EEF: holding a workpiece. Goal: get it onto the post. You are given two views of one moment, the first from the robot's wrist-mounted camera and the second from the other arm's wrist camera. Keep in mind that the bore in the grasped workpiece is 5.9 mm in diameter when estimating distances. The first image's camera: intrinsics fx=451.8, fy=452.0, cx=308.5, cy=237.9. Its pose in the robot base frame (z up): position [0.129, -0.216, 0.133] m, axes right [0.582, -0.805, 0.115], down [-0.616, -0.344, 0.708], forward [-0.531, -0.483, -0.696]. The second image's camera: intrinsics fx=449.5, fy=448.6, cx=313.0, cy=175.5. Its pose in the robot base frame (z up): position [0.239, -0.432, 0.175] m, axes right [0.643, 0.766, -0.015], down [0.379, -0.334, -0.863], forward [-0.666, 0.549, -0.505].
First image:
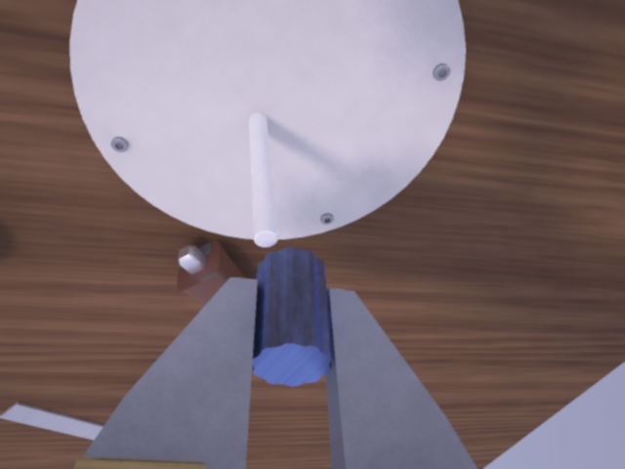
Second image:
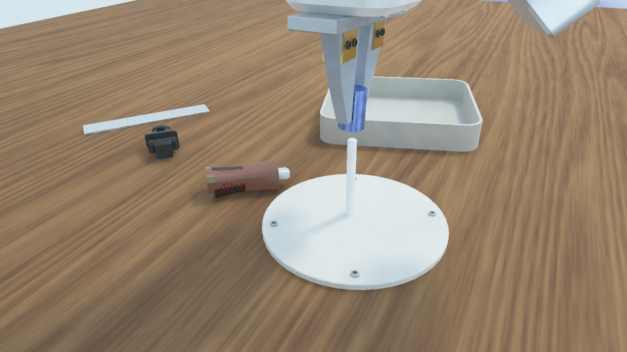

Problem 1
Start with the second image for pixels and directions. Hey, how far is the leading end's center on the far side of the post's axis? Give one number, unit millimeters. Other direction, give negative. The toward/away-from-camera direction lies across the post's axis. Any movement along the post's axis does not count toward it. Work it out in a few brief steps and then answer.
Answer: The second image: leading end at (351,127), post at (352,139)
The first image: leading end at (291,271), post at (266,240)
Let g be the gap along the axis, d the offset away from the second image's camera, and s the offset to the right in the second image
s ≈ -0.8 mm
In the second image it looks 7.0 mm out along the axis: 0.9 g + 0.43 d = 7.0
In the first image it looks 5.1 mm across the axis (right is positive): -0.98 d - 0.18 s = 5.1
Solving: g = 10.2 mm, d = -5.1 mm
Answer: -5.1
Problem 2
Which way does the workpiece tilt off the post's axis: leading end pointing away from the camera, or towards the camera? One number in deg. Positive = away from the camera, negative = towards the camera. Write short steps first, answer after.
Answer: If it were straight, the workpiece would be seen about 66° from end-on
It's seen about 70° from end-on
Its tail end leans 70 - 66 = 4° away from the camera, so its leading end points towards the camera
Answer: -4
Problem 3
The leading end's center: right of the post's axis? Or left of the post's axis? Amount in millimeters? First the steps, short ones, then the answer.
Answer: Leading end at (351,127), post at (352,139)
Gap along the axis ≈ 10.2 mm
Pushed straight on, it lands at (350,143)
Its miss has a component of 1.4 px left
Scale that way ≈ 1.69 px/mm
Offset = 1.4 / 1.69 = 0.8 mm
Answer: 0.8 mm left
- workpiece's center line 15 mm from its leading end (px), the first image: (291,328)
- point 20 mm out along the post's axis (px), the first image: (270,309)
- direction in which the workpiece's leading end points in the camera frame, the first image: [-0.03, -0.70, 0.72]
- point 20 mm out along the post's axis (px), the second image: (353,108)
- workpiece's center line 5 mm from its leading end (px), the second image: (351,119)
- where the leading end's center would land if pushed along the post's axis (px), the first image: (287,238)
